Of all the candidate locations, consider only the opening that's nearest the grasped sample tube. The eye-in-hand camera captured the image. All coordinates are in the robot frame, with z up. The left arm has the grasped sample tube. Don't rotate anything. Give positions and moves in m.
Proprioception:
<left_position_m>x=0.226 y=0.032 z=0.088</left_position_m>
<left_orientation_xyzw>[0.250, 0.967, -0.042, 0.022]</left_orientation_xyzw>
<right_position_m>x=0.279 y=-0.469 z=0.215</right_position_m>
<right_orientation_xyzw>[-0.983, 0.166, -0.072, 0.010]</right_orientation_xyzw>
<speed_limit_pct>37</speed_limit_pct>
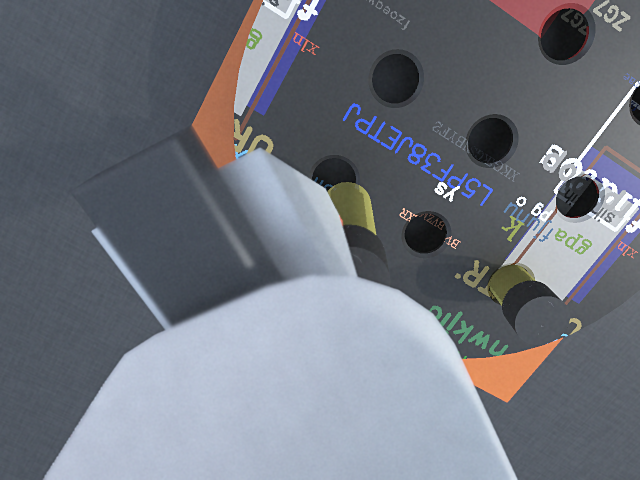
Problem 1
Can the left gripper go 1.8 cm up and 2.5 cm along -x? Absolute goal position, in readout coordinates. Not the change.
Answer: x=0.201 y=0.032 z=0.106
